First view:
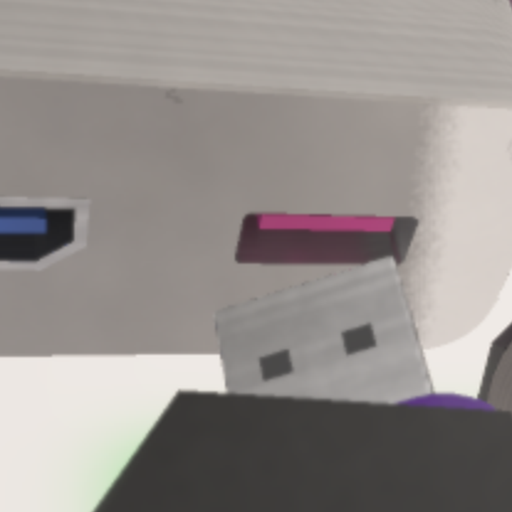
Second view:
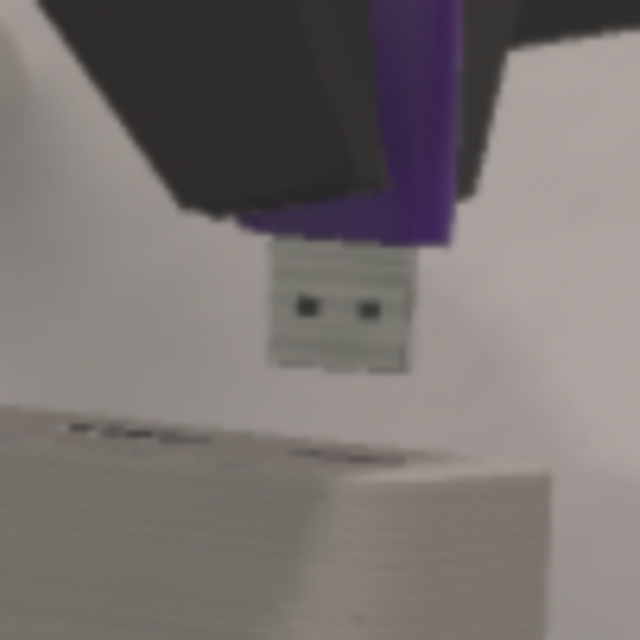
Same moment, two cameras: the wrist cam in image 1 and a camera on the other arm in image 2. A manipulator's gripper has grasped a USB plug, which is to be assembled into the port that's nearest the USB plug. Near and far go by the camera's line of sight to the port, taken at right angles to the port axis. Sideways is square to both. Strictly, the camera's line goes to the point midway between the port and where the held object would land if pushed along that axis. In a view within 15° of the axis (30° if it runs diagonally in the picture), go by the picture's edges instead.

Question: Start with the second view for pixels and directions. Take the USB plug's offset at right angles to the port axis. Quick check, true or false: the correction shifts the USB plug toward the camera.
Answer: True

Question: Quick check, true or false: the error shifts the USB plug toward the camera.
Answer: False

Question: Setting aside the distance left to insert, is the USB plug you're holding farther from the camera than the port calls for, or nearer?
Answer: Farther

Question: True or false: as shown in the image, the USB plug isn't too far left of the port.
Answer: False

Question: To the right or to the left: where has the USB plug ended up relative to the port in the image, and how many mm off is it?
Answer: To the left, 1 mm
